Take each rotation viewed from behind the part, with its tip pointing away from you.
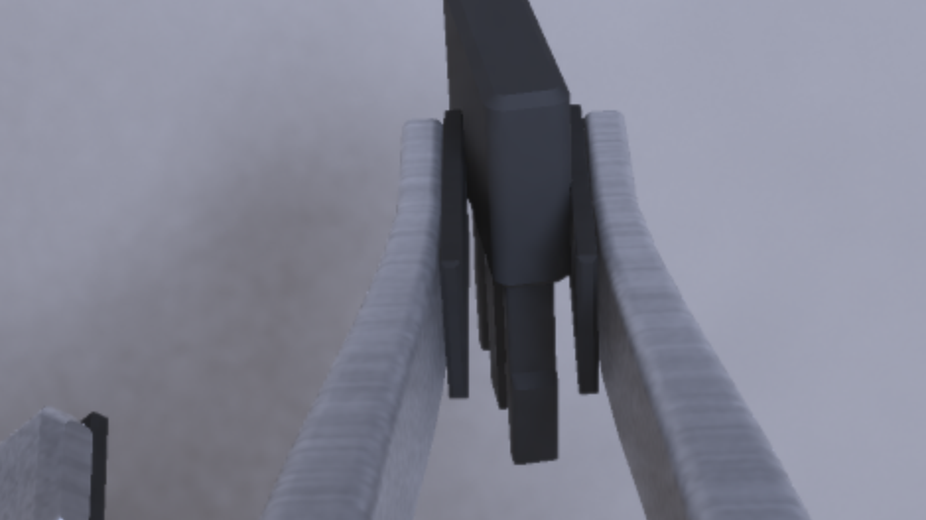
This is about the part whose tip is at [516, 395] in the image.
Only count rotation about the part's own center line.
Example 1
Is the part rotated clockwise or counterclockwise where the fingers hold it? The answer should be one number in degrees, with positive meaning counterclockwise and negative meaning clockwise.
9.0

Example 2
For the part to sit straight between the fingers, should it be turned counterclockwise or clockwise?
clockwise
